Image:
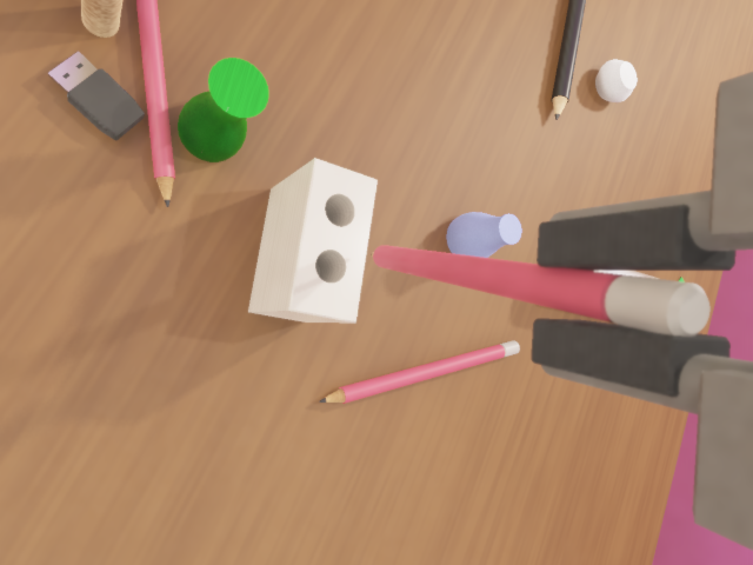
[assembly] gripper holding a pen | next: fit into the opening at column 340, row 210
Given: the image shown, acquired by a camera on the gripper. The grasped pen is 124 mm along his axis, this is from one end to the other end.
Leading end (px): [372, 254]
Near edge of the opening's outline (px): [325, 214]
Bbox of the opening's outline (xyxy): [324, 193, 354, 226]
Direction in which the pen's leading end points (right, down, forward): [-0.35, -0.11, 0.93]
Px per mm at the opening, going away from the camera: 2.4
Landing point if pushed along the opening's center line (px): [361, 256]
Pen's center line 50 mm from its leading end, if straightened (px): [461, 234]

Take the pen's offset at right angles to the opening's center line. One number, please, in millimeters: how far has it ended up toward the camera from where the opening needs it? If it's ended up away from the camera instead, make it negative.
-2.6 mm

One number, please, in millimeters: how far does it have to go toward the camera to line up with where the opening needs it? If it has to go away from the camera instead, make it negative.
+2.6 mm

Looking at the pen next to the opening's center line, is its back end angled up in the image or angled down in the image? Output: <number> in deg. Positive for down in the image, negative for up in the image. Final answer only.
6.6

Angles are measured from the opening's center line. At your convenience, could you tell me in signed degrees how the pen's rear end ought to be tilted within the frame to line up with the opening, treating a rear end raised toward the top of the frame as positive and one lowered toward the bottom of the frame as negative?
+6.6°

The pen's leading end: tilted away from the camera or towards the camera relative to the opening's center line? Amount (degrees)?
Away, 12.1°

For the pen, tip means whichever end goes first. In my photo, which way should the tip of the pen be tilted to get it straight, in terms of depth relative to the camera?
Toward the camera

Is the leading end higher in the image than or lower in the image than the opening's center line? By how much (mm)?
Lower, 18.8 mm
